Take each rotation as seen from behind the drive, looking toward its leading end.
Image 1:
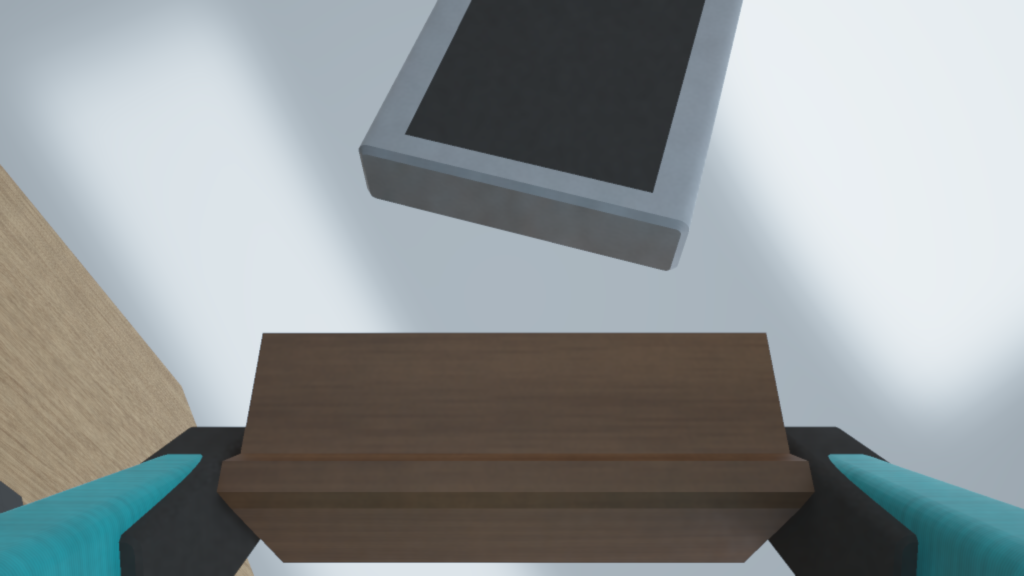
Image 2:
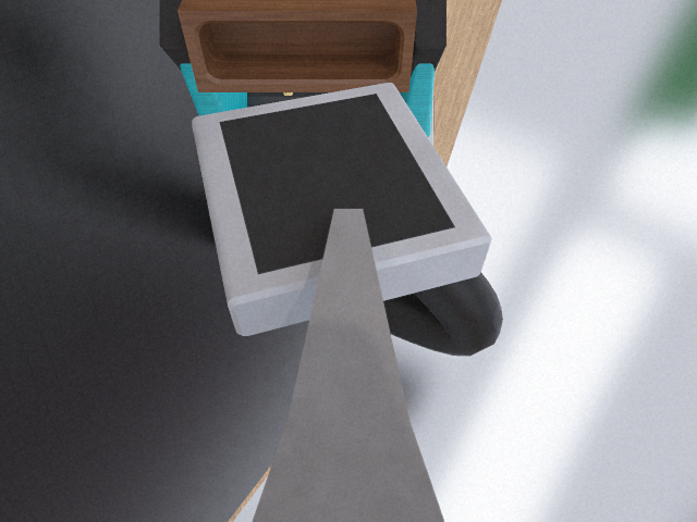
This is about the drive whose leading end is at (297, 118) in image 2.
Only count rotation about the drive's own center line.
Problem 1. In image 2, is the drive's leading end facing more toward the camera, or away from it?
away
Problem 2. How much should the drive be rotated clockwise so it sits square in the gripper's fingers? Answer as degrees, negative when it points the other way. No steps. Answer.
0
